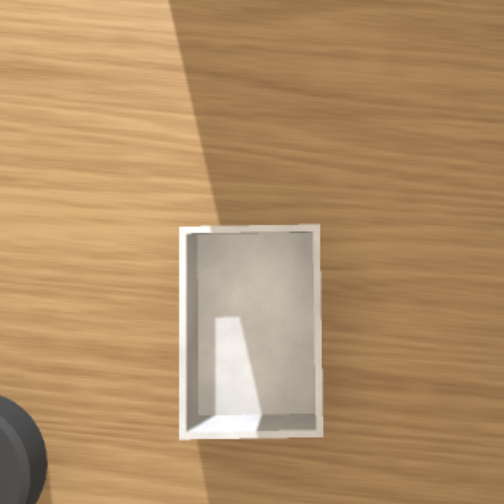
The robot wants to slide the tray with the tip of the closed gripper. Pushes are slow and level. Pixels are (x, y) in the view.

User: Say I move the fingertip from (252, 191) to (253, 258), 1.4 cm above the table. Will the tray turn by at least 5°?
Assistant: No.
